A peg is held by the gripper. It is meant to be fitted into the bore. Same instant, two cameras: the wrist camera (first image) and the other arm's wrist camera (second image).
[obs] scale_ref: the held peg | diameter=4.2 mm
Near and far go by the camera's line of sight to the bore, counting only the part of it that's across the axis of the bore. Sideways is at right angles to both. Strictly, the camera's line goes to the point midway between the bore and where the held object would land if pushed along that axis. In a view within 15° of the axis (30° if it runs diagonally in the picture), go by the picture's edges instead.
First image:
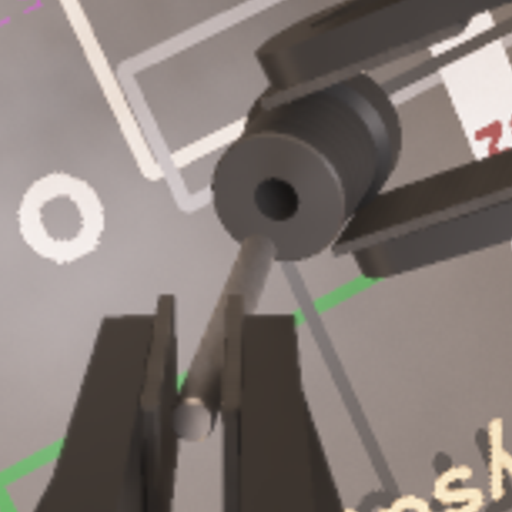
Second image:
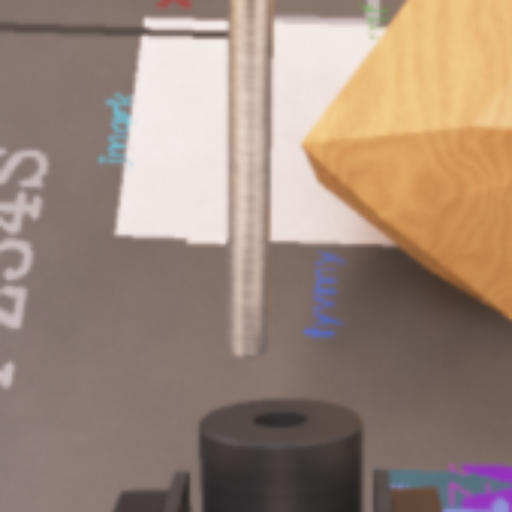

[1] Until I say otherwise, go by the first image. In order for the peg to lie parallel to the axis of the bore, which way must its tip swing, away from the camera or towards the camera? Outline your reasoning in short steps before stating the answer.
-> Tip at [258, 250]
50 mm back along its center line: [194, 414]
If it were straight, that would be at [88, 477]
The difference has a component of 102.9 px towards the camera
At about 8.52 px/mm, that's 102.9 / 8.52 = 12.1 mm
Its rear end leans asin(12.1 / 50) = 14° that way, so its tip points away from the camera
Final answer: Towards
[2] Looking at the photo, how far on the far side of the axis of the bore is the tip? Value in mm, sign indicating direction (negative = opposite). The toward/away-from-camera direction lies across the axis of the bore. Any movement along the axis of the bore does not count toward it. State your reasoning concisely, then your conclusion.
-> The first image: tip at [258, 250], bore at [276, 199]
The second image: tip at [248, 349], bore at [280, 419]
Let g be the gap along the axis, d the offset away from the first image's camera, and s the offset to the right in the first image
s ≈ 2.0 mm
In the first image it looks 6.1 mm out along the axis: 0.5 g + 0.87 d - 0.01 s = 6.1
In the second image it looks 7.3 mm out along the axis: 0.96 g + 0.25 d - 0.13 s = 7.3
Solving: g = 7.1 mm, d = 3.0 mm
Final answer: 3.0
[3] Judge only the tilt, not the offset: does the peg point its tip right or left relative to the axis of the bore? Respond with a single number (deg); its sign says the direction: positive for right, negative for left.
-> -5
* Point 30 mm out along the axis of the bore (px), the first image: [189, 311]
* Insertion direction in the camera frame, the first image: [0.31, -0.44, 0.84]
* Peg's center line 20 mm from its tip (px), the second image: [249, 163]
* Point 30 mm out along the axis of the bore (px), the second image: [273, 120]
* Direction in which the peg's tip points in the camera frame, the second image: [-0.03, 0.82, 0.56]
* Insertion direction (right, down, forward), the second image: [0.02, 0.94, 0.34]
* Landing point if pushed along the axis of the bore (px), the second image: [250, 415]
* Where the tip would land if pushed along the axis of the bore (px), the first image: [276, 226]
